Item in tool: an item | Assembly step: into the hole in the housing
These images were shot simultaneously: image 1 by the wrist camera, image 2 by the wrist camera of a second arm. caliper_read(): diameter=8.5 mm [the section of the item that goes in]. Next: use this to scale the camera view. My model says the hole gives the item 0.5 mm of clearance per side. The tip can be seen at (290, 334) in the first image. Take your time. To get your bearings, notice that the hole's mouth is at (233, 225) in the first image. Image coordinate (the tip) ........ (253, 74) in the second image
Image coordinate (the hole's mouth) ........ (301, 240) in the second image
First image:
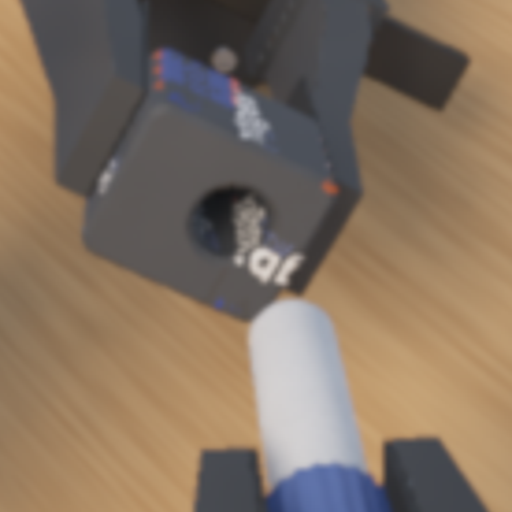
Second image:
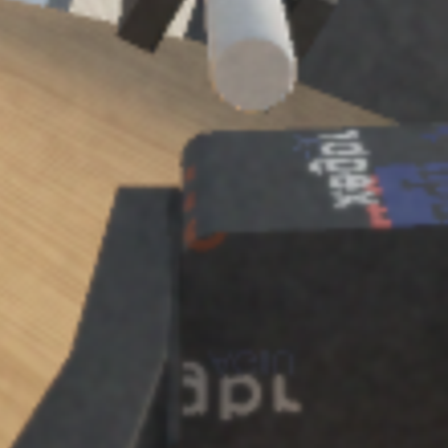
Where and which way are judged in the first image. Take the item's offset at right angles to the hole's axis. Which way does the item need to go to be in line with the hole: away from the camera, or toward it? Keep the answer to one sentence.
It needs to go away from the camera.
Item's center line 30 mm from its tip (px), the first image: (322, 498)
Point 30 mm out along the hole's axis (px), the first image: (247, 344)
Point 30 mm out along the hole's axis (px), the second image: (281, 119)
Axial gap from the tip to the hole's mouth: 32.3 mm
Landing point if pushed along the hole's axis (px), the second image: (269, 196)
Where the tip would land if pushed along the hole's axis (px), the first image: (268, 206)
